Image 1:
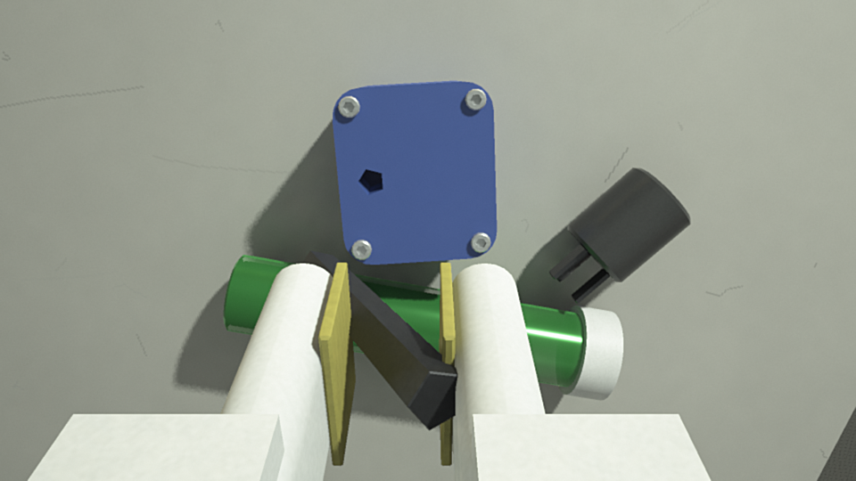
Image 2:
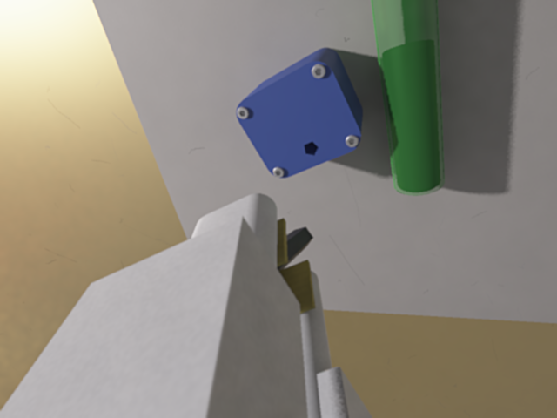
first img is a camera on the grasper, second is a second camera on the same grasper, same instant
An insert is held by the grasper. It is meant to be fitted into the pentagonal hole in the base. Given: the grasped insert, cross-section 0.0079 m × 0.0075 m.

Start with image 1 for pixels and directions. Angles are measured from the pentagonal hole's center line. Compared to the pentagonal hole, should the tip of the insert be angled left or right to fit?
Right.

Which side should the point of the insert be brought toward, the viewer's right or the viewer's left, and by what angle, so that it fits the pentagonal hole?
The viewer's right, 23°

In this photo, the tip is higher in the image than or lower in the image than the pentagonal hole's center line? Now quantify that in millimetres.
5.6 mm lower

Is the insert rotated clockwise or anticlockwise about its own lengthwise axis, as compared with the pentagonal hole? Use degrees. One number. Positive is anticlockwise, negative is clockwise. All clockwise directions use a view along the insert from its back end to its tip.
-3

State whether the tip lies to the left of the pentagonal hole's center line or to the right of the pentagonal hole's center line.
left

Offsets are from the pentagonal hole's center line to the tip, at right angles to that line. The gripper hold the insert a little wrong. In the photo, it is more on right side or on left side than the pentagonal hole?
Left side

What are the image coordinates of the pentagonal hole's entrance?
(371, 182)

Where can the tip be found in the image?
(317, 268)

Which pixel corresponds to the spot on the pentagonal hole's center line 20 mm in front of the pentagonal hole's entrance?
(366, 193)

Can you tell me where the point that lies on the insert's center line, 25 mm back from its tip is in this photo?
(355, 309)

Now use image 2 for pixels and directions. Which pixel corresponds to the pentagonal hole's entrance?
(311, 148)

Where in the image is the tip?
(303, 236)

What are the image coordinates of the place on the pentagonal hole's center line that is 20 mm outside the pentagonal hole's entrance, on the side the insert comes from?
(304, 165)

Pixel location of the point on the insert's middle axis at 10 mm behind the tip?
(293, 244)

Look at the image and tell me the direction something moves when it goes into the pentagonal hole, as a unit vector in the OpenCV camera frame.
[0.23, -0.55, 0.81]

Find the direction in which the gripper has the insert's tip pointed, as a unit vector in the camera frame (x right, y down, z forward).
[0.39, -0.19, 0.90]

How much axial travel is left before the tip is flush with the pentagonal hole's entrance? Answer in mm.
71.1 mm

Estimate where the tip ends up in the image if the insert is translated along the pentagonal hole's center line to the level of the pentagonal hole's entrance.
(325, 155)

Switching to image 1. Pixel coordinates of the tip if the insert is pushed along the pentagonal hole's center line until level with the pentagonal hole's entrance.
(350, 199)
